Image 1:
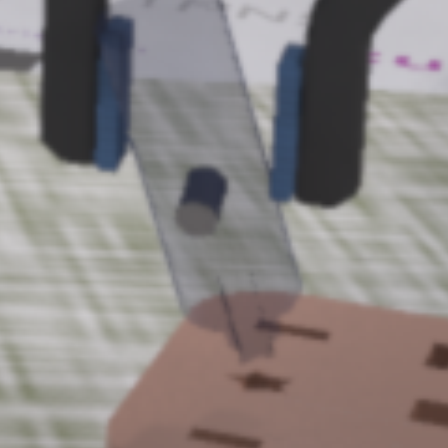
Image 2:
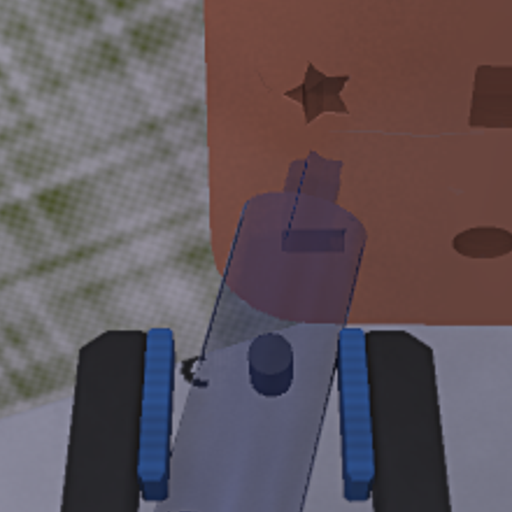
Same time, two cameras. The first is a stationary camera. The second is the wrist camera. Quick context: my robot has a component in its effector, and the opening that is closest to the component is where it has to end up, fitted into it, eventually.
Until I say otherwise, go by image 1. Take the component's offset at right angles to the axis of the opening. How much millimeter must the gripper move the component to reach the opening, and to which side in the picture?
0.7 mm to the right

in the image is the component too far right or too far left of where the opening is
too far left

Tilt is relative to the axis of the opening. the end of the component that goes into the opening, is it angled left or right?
right

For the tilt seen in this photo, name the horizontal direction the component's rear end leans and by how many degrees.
Left, 16.7°

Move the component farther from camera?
Yes

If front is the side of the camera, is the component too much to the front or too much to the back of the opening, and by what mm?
Too much to the front, 5.0 mm.

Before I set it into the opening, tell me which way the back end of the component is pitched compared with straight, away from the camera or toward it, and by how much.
Toward the camera by 23.2°

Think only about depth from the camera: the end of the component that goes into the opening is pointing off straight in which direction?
Away from the camera

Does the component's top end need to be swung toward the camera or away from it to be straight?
The top end needs to be swung away from the camera.
